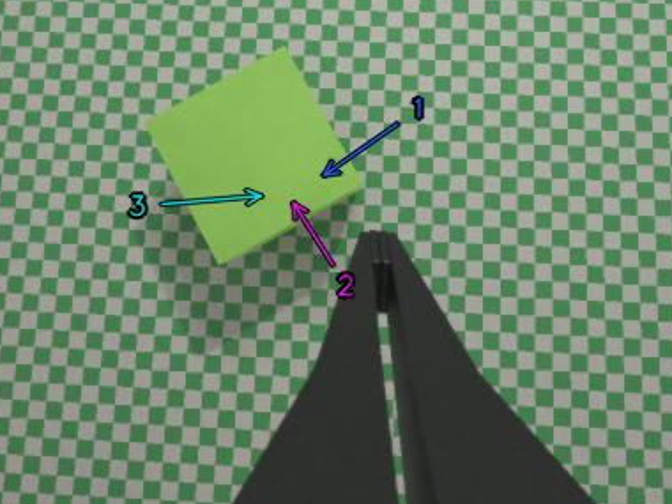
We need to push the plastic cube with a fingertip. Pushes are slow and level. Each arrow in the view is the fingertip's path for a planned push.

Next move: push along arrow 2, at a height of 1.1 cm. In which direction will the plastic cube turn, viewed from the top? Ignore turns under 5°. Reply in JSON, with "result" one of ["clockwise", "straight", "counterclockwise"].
{"result": "straight"}
